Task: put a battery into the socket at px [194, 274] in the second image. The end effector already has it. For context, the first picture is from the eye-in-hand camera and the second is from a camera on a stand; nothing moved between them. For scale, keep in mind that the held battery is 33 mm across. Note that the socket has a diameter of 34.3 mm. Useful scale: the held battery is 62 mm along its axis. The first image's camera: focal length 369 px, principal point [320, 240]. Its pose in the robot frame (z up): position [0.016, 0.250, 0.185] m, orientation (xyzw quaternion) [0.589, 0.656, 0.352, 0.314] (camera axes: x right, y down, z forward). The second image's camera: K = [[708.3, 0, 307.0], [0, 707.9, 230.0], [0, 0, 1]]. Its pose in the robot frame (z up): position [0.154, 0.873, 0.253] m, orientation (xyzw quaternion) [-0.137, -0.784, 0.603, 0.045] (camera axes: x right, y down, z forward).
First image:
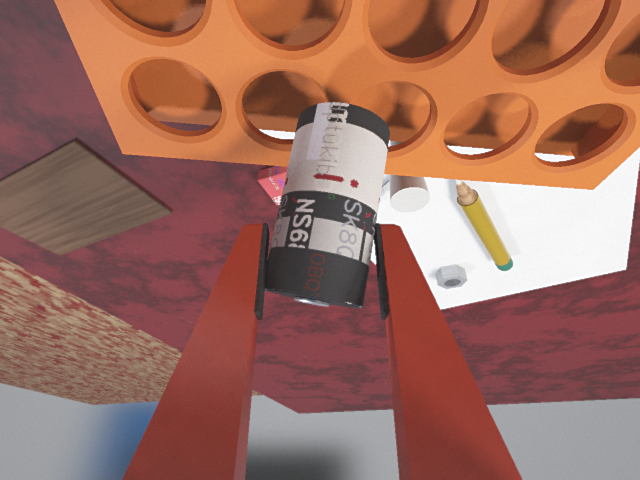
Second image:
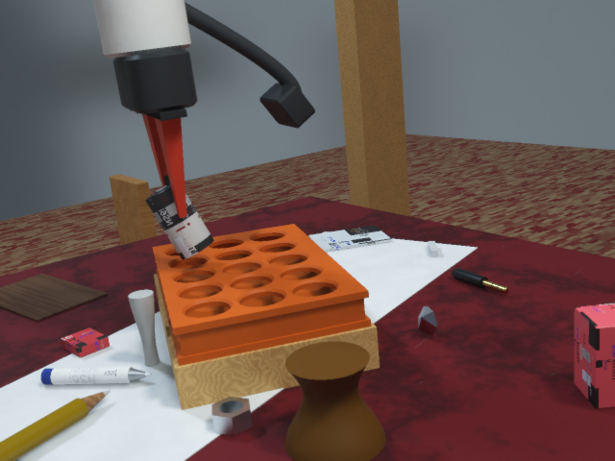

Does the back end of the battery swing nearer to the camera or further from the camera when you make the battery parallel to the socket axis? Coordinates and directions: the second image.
nearer

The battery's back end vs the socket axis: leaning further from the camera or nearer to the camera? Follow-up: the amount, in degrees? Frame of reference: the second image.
further, 7°

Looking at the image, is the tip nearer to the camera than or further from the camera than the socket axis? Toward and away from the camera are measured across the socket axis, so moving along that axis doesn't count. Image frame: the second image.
further

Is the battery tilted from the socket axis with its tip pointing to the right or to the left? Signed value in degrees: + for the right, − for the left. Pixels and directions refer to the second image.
23

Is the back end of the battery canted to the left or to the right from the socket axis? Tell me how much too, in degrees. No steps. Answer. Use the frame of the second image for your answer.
left, 23°
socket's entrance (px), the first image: [388, 123]
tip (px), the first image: [343, 129]
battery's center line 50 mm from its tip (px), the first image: [318, 266]
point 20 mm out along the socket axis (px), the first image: [394, 159]
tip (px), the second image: [198, 249]
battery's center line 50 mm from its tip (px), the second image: [168, 201]
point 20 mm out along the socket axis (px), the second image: [190, 252]
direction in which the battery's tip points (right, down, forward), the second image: [0.49, 0.85, 0.20]
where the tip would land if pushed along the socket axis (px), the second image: [200, 266]
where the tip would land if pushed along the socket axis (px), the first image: [342, 101]
